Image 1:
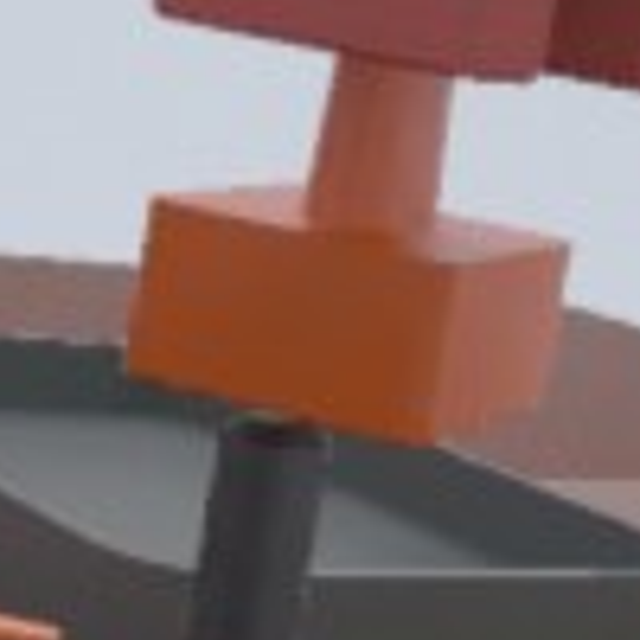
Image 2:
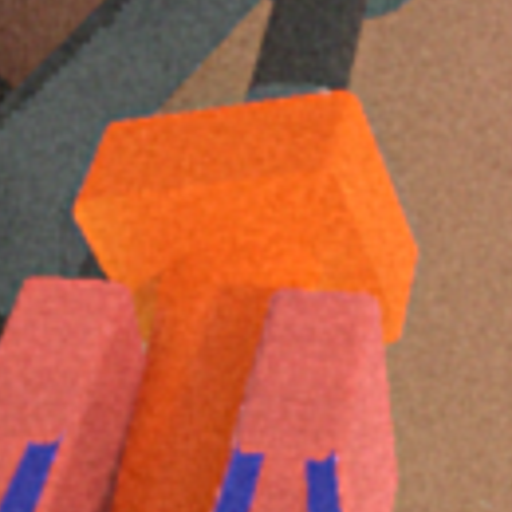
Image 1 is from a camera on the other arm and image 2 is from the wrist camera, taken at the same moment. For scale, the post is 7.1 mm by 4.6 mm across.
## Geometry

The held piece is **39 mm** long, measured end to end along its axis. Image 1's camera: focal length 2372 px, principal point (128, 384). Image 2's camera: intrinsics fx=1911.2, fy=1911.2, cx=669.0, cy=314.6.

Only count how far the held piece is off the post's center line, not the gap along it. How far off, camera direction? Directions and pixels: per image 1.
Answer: 4.3 mm too close to the camera.

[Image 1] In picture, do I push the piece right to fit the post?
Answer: No

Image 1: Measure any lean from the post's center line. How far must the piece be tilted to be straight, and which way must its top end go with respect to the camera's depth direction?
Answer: 2 degrees, top end away from the camera

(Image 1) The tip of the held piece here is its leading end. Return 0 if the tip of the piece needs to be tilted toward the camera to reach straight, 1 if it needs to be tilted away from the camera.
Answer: 0

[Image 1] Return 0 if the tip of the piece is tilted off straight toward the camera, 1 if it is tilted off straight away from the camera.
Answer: 1
